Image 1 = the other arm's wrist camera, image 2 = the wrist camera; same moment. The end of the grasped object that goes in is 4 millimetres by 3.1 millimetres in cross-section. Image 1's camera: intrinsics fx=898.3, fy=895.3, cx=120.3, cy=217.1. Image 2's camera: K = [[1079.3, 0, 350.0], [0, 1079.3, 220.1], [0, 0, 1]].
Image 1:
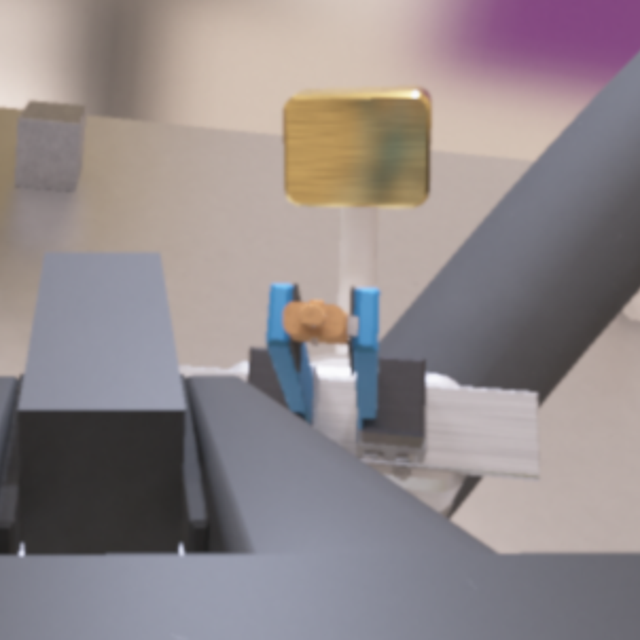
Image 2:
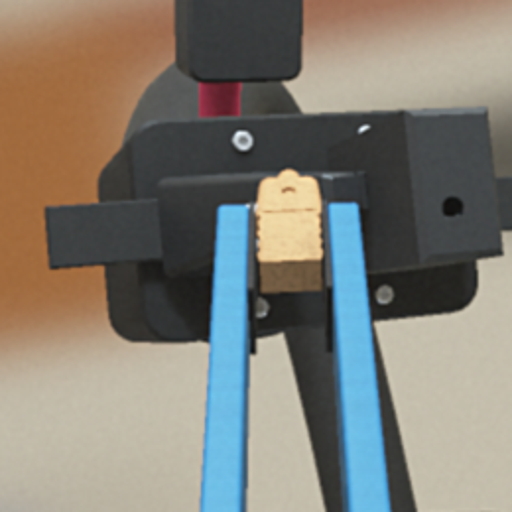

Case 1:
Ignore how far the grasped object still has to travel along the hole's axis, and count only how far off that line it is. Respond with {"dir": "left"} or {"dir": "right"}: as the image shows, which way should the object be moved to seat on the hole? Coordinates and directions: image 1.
{"dir": "left"}
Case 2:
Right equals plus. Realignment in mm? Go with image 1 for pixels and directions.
-32 mm
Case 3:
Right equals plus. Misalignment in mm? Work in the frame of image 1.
32 mm
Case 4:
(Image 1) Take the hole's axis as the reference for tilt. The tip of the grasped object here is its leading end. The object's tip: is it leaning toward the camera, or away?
toward
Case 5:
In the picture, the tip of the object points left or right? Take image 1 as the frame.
left
